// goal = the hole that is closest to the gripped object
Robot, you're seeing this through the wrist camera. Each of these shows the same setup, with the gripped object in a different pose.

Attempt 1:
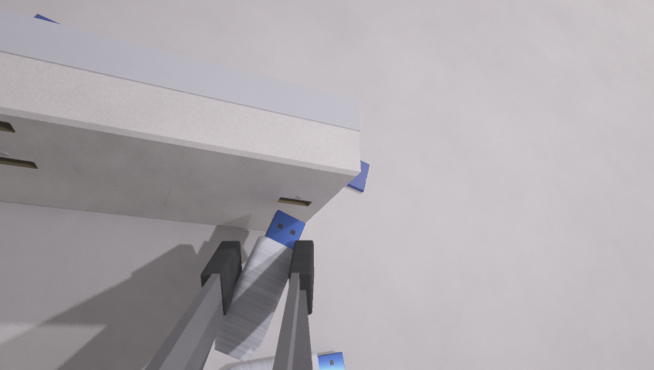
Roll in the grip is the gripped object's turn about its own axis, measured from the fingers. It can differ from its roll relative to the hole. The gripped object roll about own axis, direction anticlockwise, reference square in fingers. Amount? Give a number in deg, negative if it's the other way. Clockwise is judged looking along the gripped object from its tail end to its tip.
-24

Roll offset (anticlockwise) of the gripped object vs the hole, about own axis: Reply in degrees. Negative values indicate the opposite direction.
-1
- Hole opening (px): (294, 201)

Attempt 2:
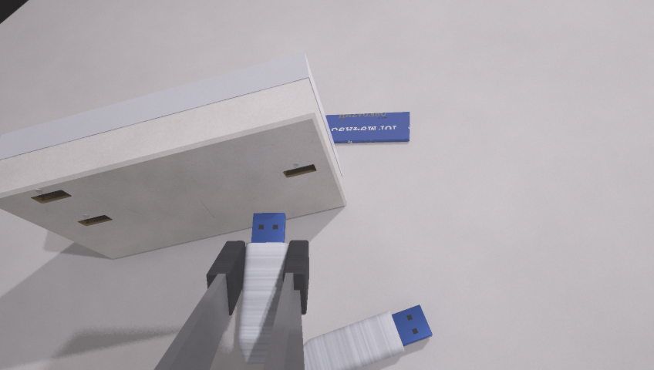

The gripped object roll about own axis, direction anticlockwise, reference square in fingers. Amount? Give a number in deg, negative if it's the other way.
0

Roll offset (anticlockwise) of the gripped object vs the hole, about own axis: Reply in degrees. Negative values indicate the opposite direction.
-11
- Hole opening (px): (299, 171)

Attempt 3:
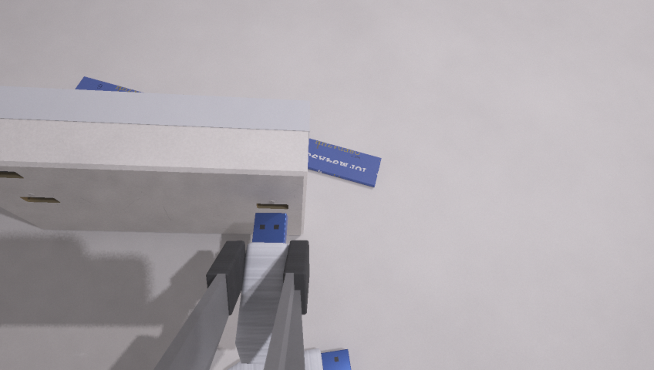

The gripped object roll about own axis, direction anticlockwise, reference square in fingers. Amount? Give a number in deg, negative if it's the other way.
3

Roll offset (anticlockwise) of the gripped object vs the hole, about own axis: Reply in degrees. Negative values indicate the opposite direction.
8
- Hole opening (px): (272, 206)

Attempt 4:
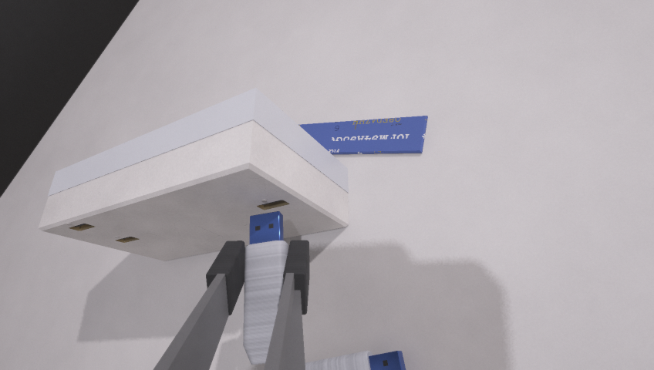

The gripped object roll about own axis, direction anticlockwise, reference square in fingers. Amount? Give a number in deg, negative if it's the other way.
13

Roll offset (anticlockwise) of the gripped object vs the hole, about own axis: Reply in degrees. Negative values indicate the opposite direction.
-17
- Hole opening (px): (273, 205)

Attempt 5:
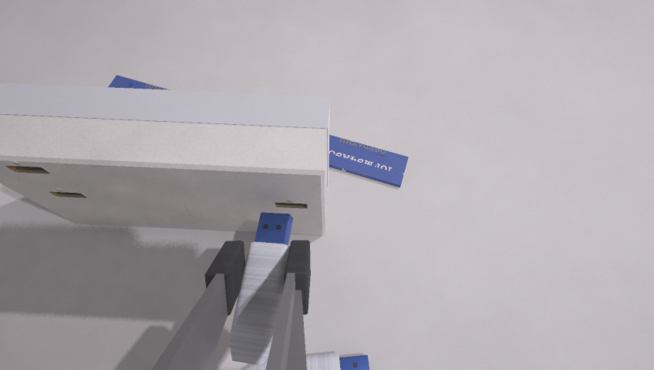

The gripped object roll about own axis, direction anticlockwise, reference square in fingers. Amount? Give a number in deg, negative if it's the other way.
13

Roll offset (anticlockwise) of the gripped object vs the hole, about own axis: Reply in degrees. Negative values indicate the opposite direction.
13
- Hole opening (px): (291, 205)

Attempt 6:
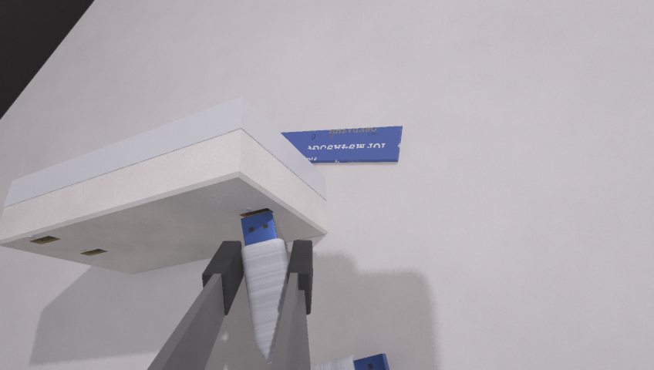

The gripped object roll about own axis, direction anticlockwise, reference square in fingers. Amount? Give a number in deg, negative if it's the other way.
1

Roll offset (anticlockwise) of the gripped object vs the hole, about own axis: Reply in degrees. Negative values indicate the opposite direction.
-24
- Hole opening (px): (256, 213)

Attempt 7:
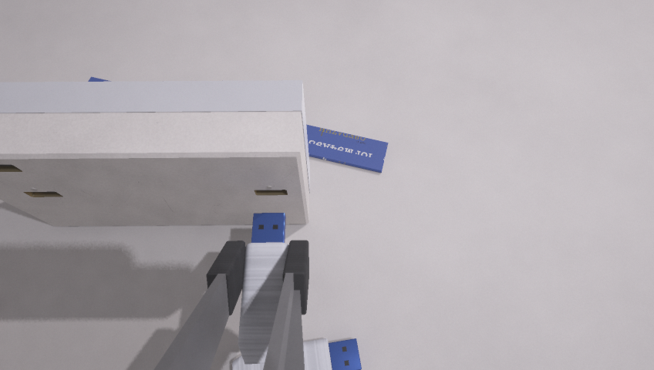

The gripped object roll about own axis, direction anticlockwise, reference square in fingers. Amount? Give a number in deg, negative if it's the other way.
0

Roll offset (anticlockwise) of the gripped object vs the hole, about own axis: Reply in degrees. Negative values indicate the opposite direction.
0
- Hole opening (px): (271, 192)

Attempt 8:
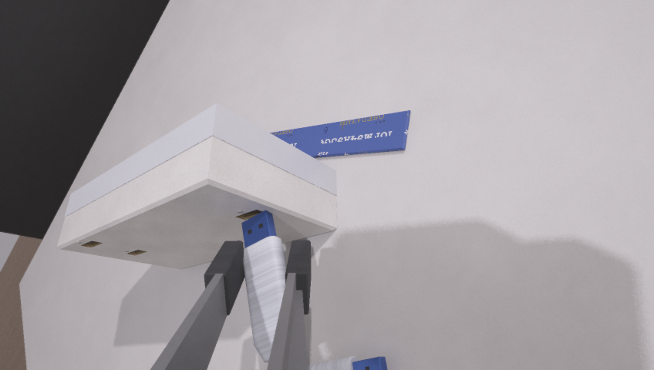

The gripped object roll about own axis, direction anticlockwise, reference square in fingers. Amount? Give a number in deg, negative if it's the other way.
29

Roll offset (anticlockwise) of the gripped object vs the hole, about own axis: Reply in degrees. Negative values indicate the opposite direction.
-10
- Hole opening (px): (250, 214)
